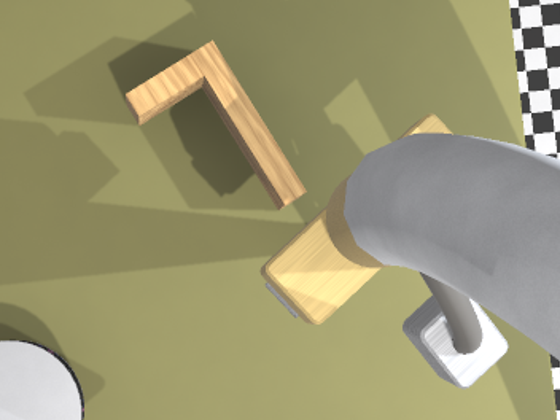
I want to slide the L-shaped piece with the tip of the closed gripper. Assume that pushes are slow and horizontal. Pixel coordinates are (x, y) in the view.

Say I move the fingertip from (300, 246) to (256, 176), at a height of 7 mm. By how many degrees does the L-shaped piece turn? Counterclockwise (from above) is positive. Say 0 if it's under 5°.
0
